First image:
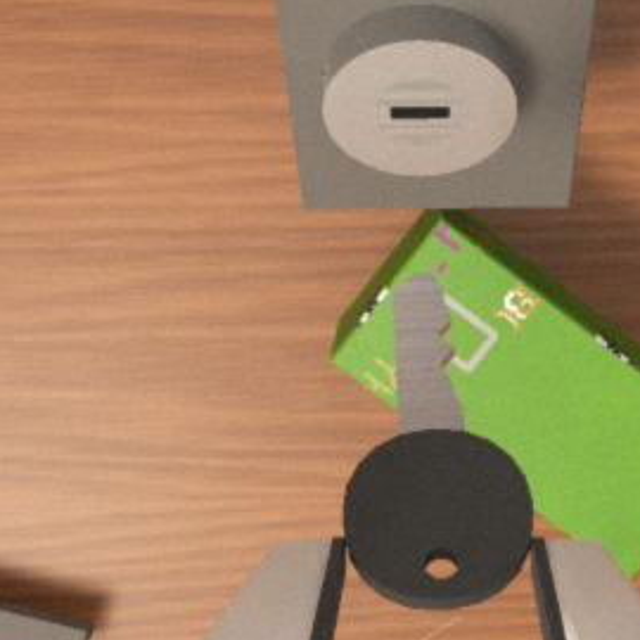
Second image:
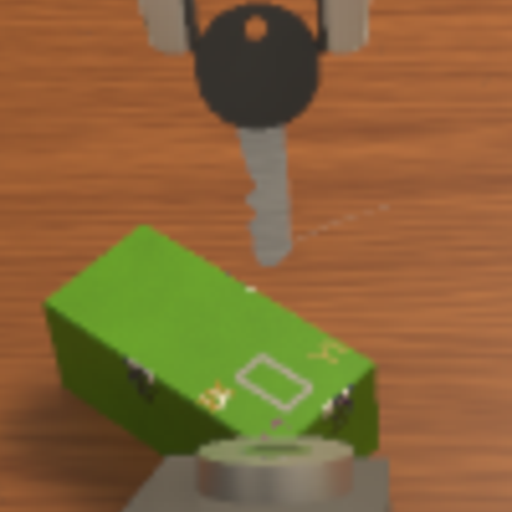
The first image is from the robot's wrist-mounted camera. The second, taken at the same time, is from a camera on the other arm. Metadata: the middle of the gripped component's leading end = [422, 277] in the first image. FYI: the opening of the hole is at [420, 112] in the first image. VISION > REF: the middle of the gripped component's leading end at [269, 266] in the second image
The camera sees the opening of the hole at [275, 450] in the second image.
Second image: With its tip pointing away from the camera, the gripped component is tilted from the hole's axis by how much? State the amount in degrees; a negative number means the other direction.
2

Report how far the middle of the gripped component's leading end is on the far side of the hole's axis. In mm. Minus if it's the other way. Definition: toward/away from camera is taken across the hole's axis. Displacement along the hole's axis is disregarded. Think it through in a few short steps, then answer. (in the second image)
The second image: tip at [269, 266], hole at [275, 450]
The first image: tip at [422, 277], hole at [420, 112]
Let g be the gap along the axis, d the offset away from the second image's camera, and s the offset to the right in the second image
s ≈ -0.7 mm
In the second image it looks 34.3 mm out along the axis: 0.98 g + 0.18 d = 34.3
In the first image it looks 22.1 mm out along the axis: 0.73 g + 0.68 d + 0.07 s = 22.1
Solving: g = 36.1 mm, d = -6.2 mm
Final answer: -6.2

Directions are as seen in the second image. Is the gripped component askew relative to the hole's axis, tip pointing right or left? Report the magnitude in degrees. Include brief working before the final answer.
Tip at [269, 266]
30 mm back along its center line: [260, 104]
If it were straight, that would be at [267, 103]
The difference has a component of 7.5 px left
At about 5.43 px/mm, that's 7.5 / 5.43 = 1.4 mm
Its tail end leans asin(1.4 / 30) = 3° that way, so its tip points right
Final answer: 3° right

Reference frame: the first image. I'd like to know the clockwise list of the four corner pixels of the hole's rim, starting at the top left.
[390, 106], [449, 105], [449, 118], [390, 119]

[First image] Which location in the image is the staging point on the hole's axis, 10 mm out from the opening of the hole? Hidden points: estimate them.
[420, 161]

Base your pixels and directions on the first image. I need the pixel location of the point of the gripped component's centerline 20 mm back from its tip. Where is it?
[430, 400]

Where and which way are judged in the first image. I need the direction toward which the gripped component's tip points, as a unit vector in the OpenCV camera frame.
[-0.06, -0.82, 0.56]

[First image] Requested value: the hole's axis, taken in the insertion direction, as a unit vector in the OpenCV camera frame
[-0.02, -0.85, 0.53]

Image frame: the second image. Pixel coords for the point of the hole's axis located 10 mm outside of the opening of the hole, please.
[275, 399]

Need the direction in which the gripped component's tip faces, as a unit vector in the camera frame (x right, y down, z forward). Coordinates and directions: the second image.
[0.06, 0.99, 0.15]

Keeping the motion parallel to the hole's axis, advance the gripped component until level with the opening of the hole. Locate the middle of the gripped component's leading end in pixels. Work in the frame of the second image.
[272, 456]

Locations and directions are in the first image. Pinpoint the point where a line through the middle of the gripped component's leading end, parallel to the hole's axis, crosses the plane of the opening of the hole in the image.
[420, 83]
